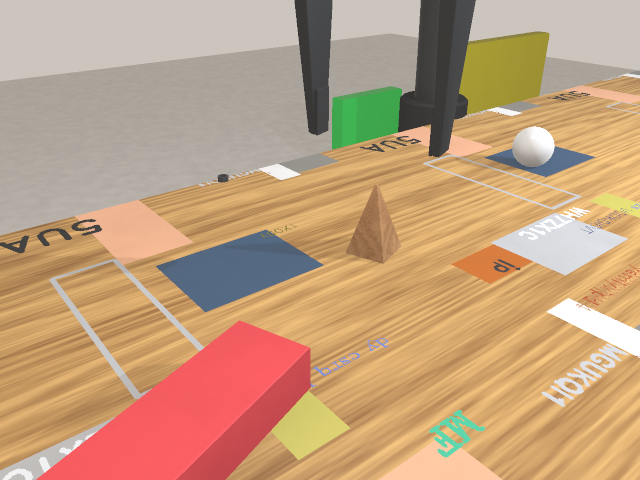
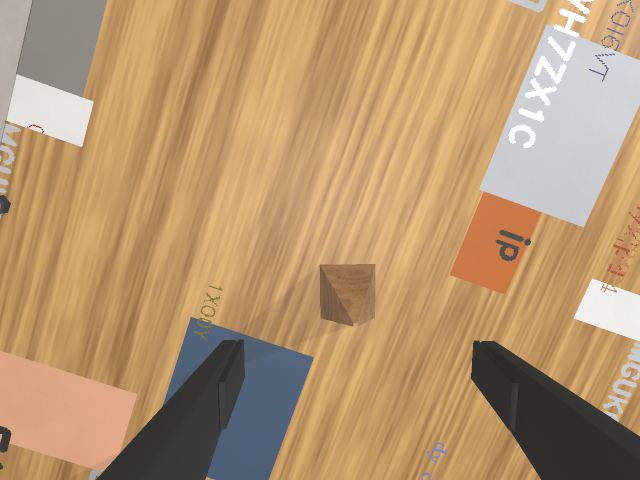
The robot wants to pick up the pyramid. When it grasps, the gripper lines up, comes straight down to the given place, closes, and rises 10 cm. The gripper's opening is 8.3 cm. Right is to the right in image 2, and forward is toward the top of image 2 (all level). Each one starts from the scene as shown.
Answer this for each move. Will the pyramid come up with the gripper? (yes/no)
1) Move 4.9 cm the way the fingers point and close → yes
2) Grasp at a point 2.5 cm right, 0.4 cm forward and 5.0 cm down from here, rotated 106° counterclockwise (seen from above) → no
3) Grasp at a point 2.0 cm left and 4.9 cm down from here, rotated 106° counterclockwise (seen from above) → no
